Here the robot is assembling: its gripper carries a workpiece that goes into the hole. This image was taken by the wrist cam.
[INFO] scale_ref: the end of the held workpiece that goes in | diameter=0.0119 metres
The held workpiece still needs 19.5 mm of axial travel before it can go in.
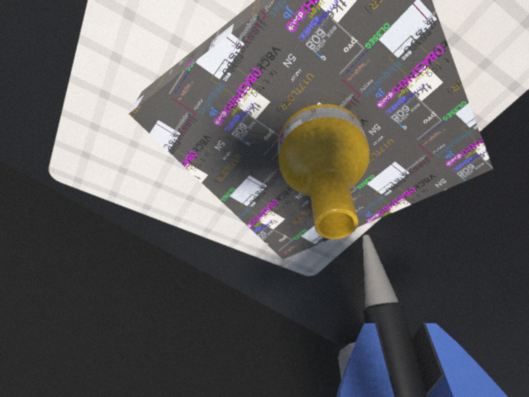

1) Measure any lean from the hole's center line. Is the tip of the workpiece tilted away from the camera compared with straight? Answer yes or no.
no

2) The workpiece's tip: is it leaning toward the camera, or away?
toward

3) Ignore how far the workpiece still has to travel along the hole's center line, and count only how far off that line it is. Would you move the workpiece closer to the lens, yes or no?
No

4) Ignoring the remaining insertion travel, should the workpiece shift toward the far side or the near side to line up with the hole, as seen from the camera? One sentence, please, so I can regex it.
It should shift toward the far side.

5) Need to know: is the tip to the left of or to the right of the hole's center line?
Right

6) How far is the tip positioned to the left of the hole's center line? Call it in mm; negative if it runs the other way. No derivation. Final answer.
-11

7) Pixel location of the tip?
(366, 235)

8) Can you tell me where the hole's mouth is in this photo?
(336, 225)

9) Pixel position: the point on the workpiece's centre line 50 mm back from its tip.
(398, 374)

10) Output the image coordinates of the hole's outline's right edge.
(353, 221)

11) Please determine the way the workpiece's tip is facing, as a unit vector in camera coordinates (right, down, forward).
[-0.09, -0.89, 0.46]

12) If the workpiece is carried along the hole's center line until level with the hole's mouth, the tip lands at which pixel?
(357, 203)

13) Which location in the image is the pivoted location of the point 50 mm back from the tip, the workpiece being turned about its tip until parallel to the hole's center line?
(399, 361)

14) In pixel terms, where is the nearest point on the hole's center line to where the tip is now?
(342, 258)
